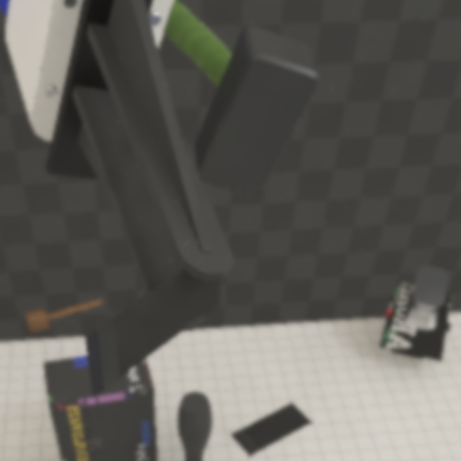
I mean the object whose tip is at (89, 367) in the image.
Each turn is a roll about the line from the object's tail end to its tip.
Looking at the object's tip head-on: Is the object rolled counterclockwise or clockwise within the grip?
Counterclockwise
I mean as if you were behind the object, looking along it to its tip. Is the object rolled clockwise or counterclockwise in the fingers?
Clockwise
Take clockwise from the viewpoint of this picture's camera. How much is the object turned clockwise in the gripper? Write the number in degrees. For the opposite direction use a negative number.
-18
